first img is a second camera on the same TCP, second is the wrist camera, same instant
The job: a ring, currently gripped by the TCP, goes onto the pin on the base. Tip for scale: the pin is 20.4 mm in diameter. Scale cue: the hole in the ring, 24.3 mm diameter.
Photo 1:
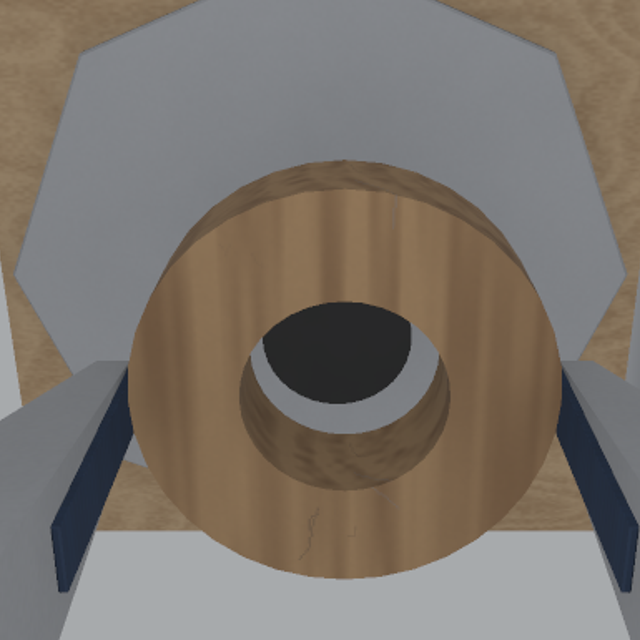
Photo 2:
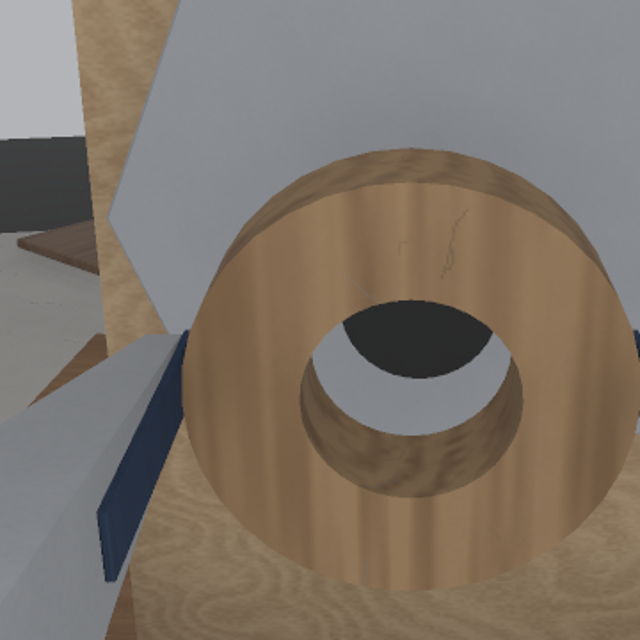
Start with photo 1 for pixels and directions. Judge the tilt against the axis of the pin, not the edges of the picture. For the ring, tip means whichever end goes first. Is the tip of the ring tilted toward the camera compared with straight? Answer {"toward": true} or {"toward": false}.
{"toward": false}

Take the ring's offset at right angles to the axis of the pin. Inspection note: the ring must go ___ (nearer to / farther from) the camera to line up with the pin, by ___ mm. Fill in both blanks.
Farther from, 2.3 mm

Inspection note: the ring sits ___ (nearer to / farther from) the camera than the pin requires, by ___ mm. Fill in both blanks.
Nearer to, 2.3 mm

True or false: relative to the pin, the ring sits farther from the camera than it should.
False

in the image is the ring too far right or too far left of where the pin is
too far right

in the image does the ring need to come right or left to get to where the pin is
left

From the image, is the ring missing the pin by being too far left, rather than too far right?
No
